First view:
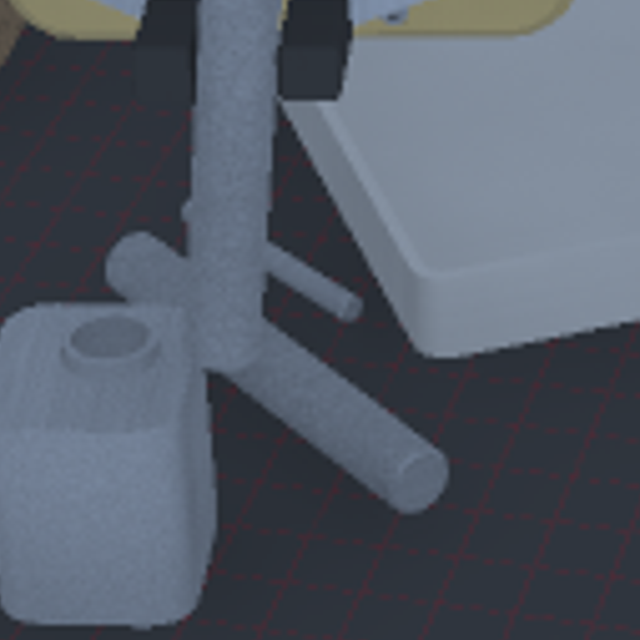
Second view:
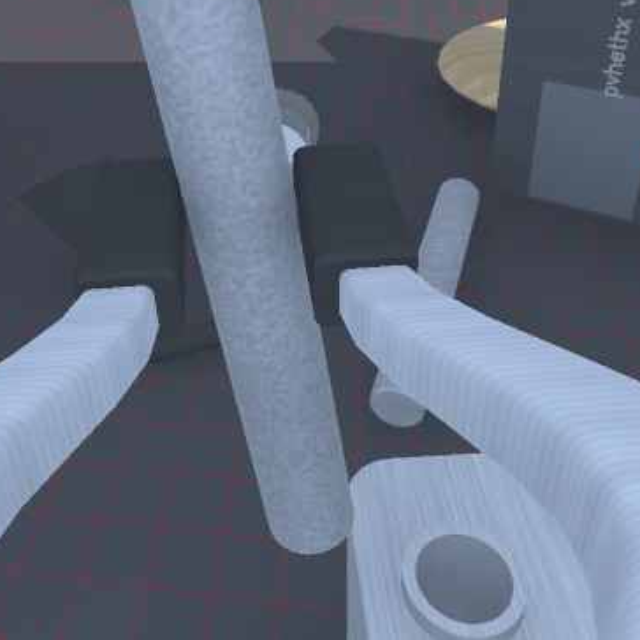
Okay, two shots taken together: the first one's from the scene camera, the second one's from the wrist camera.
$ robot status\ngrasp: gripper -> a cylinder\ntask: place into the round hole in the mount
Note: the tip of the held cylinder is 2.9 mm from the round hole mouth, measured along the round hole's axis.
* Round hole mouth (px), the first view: [110, 337]
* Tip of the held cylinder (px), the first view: [221, 351]
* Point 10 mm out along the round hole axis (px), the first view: [104, 282]
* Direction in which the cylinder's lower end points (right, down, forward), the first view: [-0.06, 0.82, 0.57]
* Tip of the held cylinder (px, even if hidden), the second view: [311, 518]
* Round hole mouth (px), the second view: [463, 576]
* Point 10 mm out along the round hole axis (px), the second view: [470, 528]
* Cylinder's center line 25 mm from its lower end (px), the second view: [281, 381]
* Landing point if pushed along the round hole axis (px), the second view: [312, 531]
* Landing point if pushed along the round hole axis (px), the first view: [222, 366]
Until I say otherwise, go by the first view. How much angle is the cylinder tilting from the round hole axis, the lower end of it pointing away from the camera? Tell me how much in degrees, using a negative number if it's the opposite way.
4
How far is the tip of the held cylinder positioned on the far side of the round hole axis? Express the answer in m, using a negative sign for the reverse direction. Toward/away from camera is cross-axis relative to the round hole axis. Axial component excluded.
-0.0112
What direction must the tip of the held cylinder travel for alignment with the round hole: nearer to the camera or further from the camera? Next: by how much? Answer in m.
Further, 0.0112 m
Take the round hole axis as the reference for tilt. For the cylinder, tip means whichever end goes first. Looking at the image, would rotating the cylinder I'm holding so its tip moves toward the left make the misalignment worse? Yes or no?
Yes
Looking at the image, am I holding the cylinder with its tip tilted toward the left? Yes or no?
Yes
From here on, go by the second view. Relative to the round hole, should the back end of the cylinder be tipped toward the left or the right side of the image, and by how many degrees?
Toward the right side, 8 degrees
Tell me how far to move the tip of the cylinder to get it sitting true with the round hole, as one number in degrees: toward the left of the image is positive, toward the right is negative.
8°
